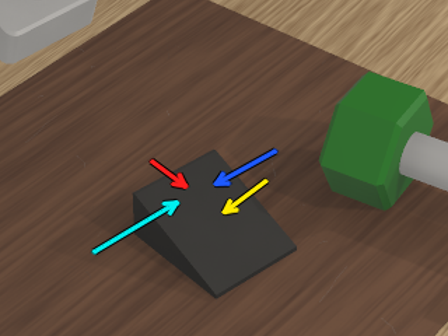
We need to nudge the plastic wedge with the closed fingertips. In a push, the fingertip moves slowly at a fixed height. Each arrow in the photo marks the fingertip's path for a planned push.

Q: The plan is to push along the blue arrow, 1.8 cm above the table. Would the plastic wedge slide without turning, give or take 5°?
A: No.
